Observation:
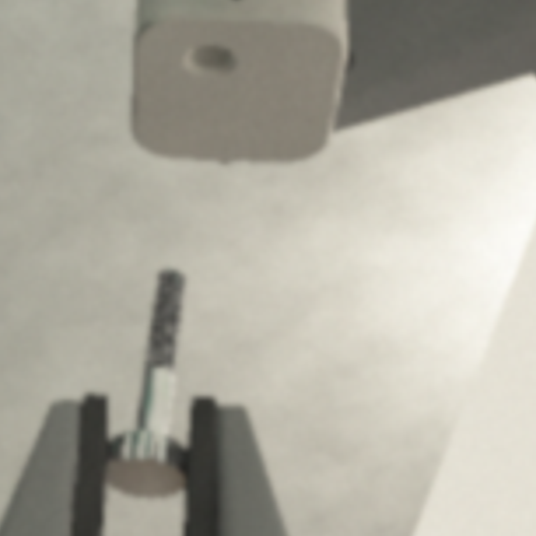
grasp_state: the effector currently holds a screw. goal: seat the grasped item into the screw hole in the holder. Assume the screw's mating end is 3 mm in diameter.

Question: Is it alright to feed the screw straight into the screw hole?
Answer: No. Swing the screw's back end 5 degrees right and 5 degrees away from the camera, pivoting on its tip. Move the screw 3 mm right. Then guide it straight in.
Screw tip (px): (172, 276)
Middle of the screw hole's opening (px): (210, 61)
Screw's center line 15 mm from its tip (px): (149, 436)
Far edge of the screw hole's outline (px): (209, 74)
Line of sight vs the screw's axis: 58 degrees
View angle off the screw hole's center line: 56 degrees
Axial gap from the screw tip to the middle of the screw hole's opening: 23 mm
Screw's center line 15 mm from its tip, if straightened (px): (166, 443)
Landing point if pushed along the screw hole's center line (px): (181, 63)
